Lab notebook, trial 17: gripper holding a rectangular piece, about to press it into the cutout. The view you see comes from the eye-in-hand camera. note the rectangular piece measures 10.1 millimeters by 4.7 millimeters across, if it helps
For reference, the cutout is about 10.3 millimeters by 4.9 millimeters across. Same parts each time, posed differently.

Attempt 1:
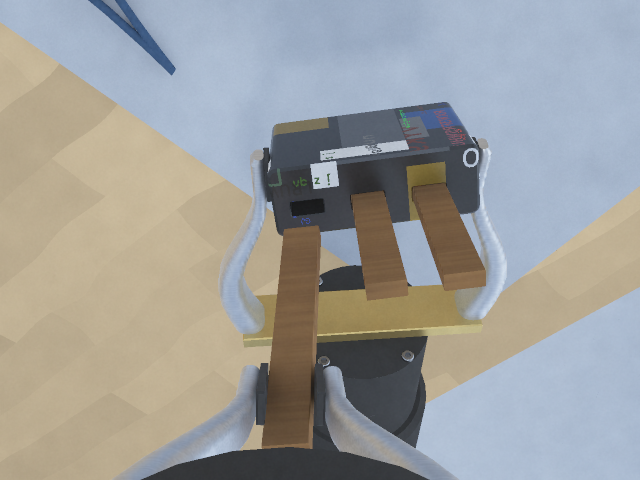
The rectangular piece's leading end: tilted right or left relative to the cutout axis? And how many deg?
Right, 3°
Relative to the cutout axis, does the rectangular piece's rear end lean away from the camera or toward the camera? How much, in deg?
Away, 14°
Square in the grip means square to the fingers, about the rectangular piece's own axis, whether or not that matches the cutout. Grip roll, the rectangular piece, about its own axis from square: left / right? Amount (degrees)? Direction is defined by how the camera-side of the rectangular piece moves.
Left, 12°
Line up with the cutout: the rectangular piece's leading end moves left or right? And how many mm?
Right, 2 mm
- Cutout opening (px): (307, 207)
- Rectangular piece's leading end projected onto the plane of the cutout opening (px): (302, 208)
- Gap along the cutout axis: 16 mm

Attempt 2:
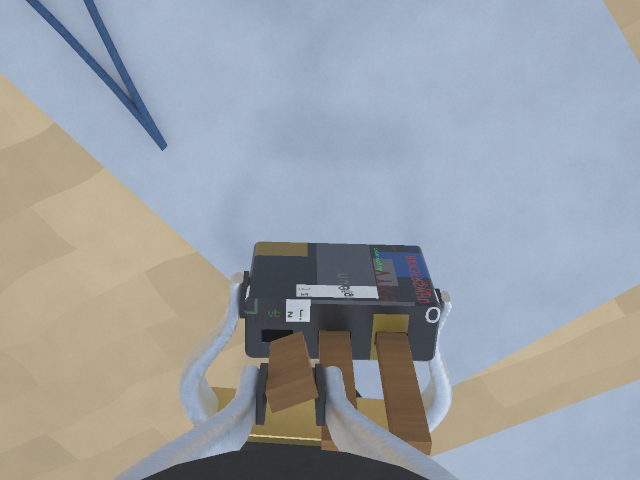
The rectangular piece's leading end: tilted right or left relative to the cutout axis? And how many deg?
Left, 1°
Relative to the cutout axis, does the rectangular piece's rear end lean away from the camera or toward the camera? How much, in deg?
Toward, 26°
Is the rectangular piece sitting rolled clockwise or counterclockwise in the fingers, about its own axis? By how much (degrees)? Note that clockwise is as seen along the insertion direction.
Counterclockwise, 20°
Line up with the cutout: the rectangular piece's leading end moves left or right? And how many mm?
Left, 4 mm
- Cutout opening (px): (277, 336)
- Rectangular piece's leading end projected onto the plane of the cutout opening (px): (289, 318)
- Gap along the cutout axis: 14 mm

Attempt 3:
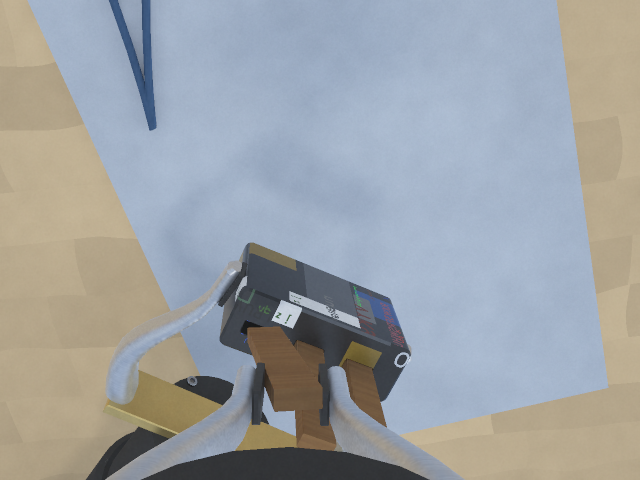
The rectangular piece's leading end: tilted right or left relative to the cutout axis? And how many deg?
Left, 6°
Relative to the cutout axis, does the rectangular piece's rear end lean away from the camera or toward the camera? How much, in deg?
Toward, 18°
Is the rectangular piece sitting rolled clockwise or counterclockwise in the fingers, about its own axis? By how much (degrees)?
Counterclockwise, 2°
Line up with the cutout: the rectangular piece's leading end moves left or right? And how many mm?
Left, 2 mm
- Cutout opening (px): (256, 332)
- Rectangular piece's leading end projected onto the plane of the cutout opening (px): (264, 305)
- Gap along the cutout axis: 20 mm

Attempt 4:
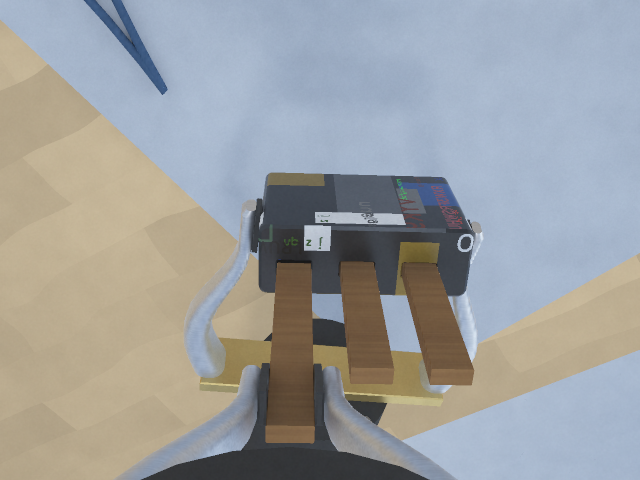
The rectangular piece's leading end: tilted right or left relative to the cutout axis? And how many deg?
0°
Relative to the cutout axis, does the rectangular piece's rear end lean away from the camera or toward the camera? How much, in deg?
0°
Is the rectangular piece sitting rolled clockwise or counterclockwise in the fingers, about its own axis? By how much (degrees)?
0°
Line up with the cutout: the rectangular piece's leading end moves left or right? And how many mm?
0 mm
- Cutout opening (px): (294, 267)
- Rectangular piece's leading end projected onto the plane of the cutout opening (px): (294, 267)
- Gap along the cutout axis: 1 mm

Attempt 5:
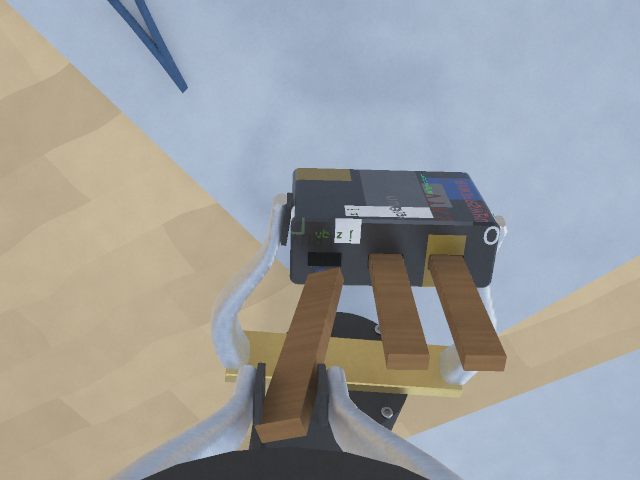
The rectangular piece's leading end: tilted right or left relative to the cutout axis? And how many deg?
Right, 9°
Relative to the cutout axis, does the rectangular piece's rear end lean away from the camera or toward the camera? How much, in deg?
Toward, 3°
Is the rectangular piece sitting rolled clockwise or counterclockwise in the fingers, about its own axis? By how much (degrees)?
Counterclockwise, 20°
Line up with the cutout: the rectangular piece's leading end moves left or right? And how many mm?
0 mm
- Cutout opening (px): (324, 259)
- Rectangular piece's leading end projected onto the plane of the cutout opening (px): (325, 264)
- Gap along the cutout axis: 8 mm

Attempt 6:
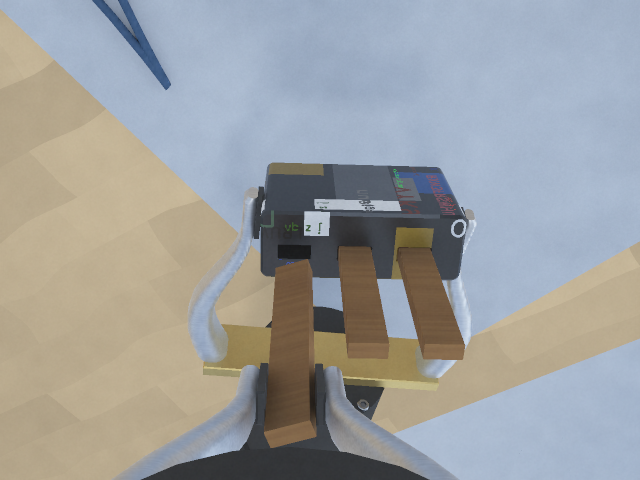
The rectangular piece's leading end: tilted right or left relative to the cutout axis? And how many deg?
0°
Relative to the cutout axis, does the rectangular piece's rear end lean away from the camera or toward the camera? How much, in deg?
0°
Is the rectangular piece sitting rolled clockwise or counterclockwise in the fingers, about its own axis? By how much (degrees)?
Counterclockwise, 19°
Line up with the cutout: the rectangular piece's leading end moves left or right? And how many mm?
0 mm
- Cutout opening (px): (294, 252)
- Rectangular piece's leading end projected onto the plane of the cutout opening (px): (294, 252)
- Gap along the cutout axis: 11 mm

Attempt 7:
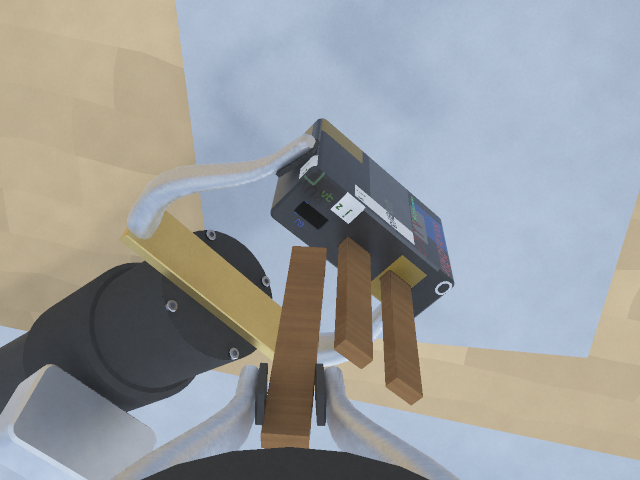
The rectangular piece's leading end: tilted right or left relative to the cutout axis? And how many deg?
Right, 1°
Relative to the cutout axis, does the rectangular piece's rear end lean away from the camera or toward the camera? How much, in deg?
Away, 2°
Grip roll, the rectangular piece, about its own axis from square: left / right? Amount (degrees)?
0°
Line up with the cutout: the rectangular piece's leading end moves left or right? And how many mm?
Left, 1 mm
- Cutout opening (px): (311, 216)
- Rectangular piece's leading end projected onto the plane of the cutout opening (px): (313, 220)
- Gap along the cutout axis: 20 mm

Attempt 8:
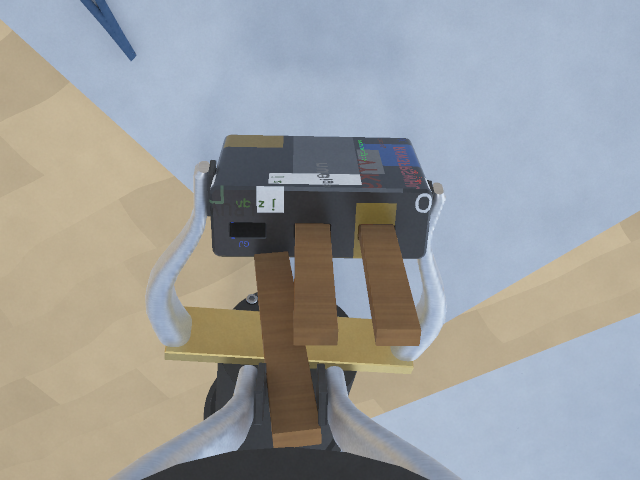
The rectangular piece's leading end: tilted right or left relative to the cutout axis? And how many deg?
Left, 7°
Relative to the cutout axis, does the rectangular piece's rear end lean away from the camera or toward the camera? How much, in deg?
Away, 2°
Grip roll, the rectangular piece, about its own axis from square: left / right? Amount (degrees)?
Left, 3°
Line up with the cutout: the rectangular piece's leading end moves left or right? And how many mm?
Left, 8 mm
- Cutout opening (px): (247, 230)
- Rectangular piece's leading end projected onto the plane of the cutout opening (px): (271, 255)
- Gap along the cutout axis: 2 mm
